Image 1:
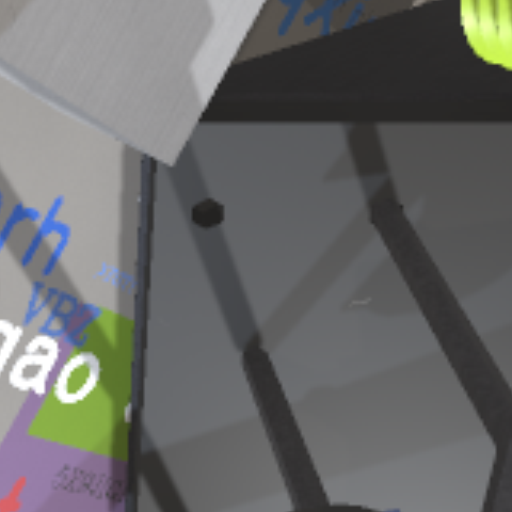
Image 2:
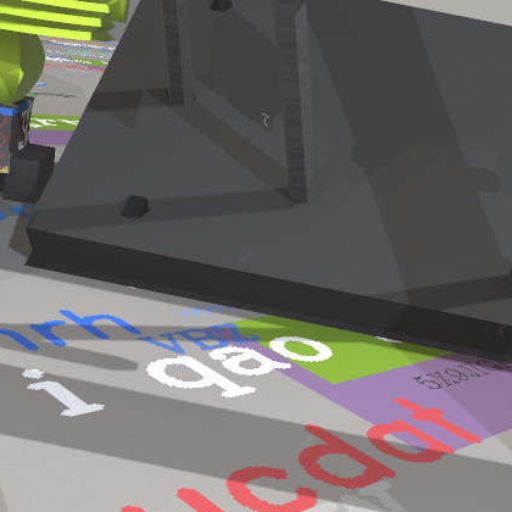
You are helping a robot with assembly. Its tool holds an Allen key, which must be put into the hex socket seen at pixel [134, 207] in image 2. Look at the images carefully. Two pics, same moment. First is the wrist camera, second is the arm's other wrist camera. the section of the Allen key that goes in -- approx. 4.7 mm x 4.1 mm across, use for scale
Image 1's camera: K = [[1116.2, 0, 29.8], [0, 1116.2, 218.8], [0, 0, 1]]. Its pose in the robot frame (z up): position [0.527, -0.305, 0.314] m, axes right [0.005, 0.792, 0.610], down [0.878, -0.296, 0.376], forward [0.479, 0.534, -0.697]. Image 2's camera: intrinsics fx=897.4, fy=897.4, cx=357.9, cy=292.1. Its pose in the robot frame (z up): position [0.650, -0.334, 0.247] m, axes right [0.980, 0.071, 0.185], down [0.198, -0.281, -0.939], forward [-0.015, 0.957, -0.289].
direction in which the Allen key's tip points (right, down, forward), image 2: [0.00, 0.60, 0.80]
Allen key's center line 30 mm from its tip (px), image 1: [295, 464]
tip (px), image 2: [302, 193]
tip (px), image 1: [254, 357]
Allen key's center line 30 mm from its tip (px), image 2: [292, 48]
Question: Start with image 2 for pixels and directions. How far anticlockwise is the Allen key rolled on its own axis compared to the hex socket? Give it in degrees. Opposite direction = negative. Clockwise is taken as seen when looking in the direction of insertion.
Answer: 0
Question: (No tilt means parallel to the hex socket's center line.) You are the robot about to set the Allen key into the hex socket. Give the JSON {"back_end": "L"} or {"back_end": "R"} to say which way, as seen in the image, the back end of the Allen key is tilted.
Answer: {"back_end": "L"}
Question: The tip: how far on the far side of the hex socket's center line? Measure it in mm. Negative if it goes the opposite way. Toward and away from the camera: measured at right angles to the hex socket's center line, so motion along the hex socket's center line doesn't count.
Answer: 1.5
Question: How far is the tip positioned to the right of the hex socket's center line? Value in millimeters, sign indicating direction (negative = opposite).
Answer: 28.0
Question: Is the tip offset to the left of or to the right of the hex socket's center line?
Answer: right
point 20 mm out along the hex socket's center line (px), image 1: [227, 282]
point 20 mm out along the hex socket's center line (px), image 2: [120, 118]
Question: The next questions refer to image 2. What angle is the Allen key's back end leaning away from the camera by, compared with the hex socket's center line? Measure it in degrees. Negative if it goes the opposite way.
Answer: 3
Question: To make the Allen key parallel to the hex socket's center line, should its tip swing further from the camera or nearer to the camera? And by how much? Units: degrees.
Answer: further, 3°
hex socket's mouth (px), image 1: [208, 213]
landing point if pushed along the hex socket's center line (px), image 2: [302, 196]
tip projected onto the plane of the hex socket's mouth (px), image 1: [253, 354]
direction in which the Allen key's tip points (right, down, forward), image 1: [-0.01, -0.38, 0.92]
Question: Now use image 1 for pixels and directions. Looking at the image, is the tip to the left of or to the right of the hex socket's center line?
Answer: right
